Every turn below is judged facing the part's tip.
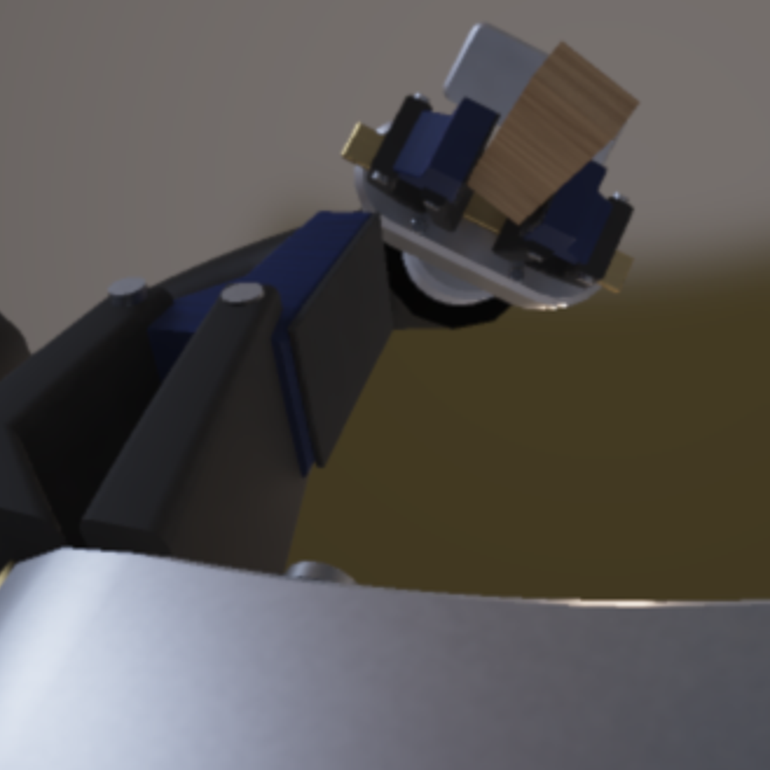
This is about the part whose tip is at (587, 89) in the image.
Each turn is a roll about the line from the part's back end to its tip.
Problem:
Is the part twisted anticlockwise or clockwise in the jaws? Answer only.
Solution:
Clockwise
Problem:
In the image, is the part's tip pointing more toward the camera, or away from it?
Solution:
Toward
